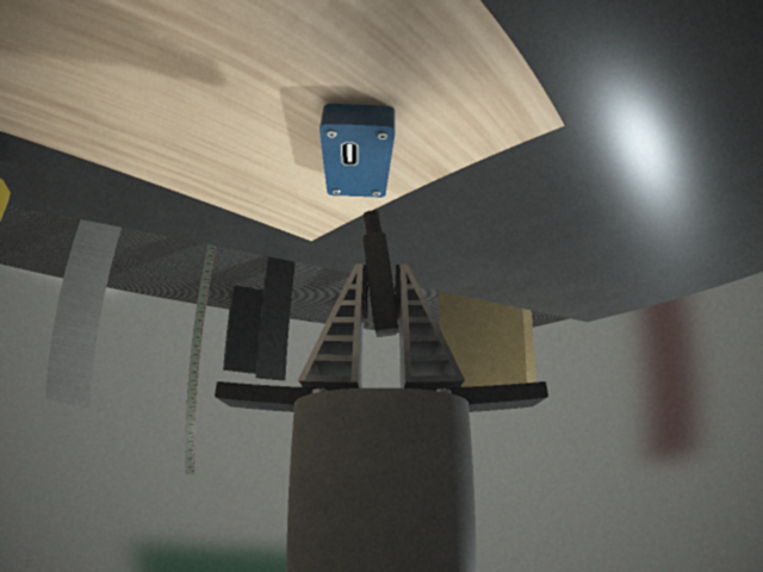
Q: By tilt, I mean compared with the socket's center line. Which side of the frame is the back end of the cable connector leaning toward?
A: Right
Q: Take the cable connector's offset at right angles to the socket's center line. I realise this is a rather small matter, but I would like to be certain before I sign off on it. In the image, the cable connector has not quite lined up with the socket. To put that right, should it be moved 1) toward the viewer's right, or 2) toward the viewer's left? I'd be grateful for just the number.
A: 2
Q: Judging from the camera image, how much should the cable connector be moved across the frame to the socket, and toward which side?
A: 12 mm toward the left
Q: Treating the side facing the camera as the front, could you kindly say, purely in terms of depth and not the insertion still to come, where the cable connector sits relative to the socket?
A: In front of it
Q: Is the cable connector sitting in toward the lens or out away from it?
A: in
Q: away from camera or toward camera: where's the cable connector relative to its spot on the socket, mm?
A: toward camera, 2 mm
